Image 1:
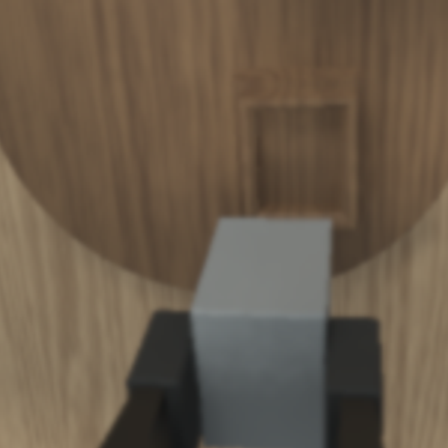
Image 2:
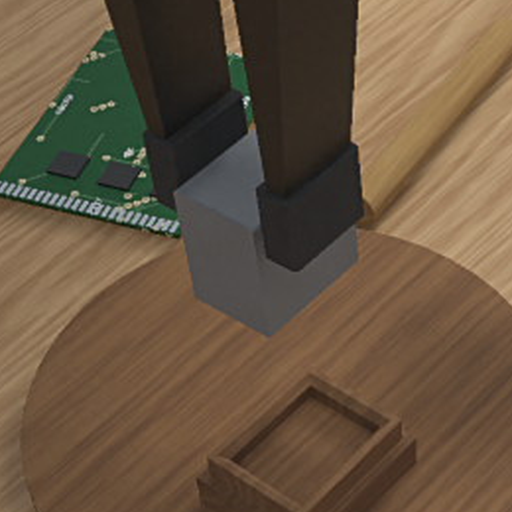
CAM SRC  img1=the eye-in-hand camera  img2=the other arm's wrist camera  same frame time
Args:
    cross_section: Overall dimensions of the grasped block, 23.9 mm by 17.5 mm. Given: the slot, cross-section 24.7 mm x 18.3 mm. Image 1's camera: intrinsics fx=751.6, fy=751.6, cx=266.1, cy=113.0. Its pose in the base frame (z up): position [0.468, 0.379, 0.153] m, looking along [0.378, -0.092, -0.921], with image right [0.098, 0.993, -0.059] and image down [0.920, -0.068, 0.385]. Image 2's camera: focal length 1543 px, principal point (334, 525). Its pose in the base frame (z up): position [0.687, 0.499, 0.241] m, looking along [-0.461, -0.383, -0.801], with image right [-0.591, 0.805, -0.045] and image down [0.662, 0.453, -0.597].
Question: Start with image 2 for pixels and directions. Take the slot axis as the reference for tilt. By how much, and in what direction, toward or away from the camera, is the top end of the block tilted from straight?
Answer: 2° away from the camera
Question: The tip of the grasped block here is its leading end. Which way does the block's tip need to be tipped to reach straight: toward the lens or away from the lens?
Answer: Away from the lens, by 2°.
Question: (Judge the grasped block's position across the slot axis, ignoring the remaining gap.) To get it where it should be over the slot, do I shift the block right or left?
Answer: right
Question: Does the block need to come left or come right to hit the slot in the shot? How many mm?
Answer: Right, 2 mm
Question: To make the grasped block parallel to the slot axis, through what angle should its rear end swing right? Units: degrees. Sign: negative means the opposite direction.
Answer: +2
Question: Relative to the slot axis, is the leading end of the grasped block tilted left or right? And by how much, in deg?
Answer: right, 2°
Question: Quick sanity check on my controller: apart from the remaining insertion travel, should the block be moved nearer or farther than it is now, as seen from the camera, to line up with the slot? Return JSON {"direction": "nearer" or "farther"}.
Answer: {"direction": "nearer"}
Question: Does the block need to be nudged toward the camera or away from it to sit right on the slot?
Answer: Toward it
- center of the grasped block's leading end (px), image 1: (277, 281)
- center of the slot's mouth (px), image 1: (299, 165)
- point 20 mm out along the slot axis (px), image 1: (297, 213)
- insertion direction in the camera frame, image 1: [0.06, -0.39, 0.92]
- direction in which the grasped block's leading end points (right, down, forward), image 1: [0.11, -0.38, 0.92]
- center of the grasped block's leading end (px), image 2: (277, 280)
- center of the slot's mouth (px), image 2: (304, 438)
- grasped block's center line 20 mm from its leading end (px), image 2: (264, 190)
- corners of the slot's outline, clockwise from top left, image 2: (228, 454), (310, 380), (380, 422), (299, 500)
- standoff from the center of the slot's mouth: 41 mm
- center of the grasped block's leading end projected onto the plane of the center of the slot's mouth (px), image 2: (293, 432)
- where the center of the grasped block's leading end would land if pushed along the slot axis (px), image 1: (286, 167)
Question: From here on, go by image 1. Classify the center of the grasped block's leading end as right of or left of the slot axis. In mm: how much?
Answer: left, 3 mm
